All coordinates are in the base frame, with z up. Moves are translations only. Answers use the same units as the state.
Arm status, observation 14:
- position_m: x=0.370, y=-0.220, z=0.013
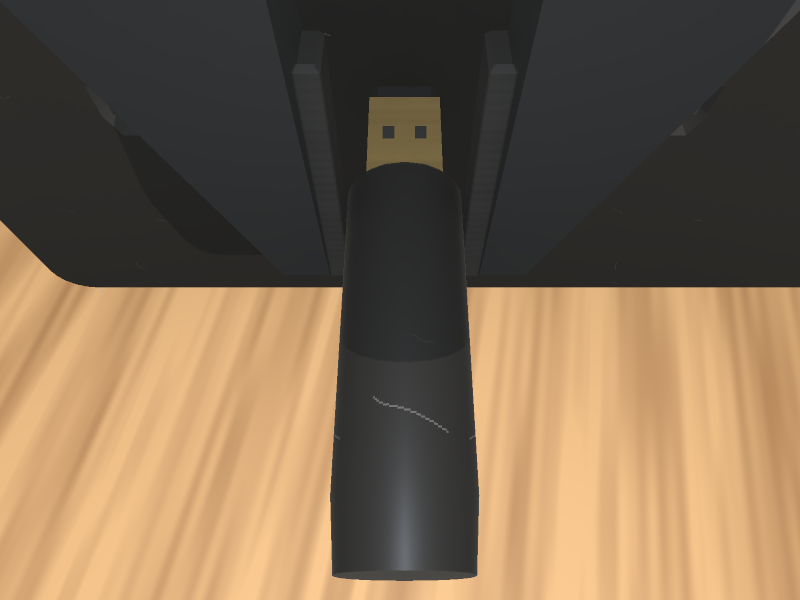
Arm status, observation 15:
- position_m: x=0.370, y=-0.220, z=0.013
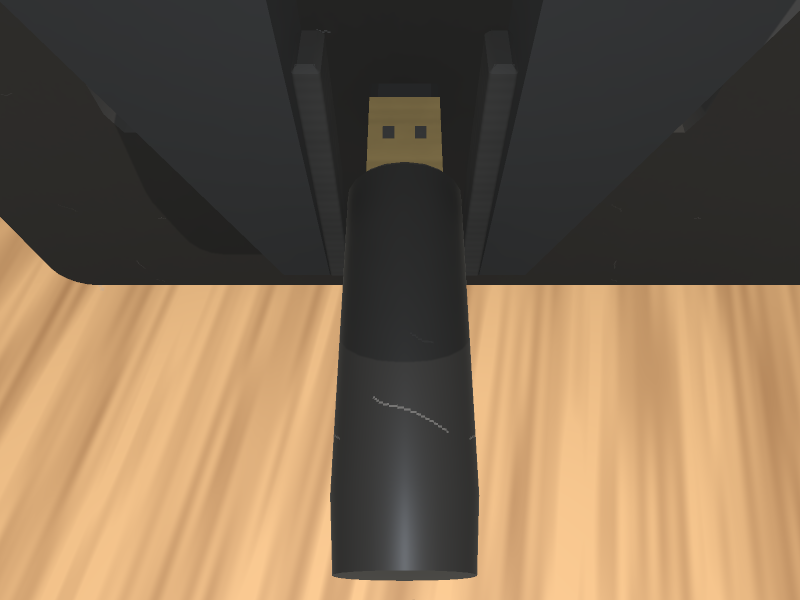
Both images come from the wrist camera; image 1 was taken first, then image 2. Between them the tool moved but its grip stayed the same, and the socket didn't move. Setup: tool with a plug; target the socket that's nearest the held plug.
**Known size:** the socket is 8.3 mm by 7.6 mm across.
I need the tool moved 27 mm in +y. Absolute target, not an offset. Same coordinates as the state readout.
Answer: x=0.370, y=-0.193, z=0.013
